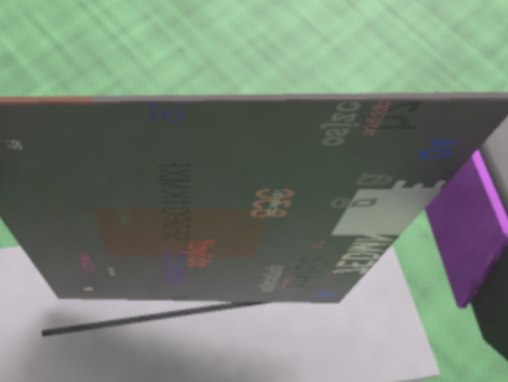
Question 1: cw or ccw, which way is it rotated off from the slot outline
cw

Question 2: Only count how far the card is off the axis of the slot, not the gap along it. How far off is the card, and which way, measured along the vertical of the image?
1.2 mm toward the top

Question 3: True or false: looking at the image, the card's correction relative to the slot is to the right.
False

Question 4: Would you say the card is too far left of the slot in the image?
No

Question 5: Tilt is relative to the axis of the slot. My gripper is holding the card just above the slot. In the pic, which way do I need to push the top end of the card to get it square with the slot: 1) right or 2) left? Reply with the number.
1

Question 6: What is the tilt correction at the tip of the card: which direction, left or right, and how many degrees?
Left, 9.9°

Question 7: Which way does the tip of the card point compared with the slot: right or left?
Right

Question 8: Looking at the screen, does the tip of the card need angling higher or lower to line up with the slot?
Lower
